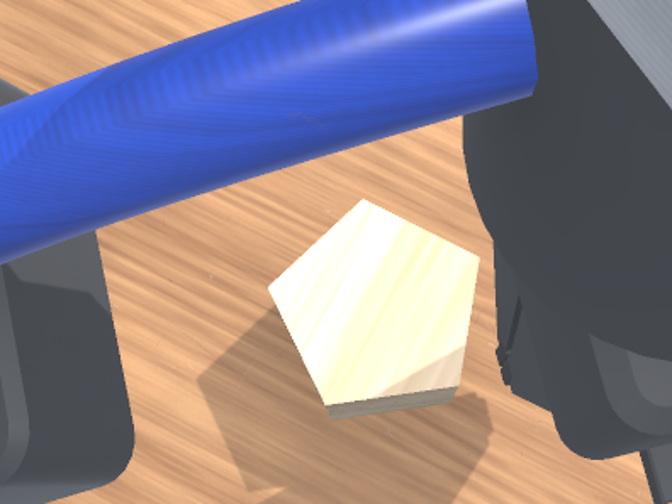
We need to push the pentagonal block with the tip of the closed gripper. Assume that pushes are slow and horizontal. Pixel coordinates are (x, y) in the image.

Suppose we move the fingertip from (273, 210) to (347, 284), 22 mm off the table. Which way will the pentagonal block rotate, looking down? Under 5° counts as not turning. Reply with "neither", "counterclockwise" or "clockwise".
neither
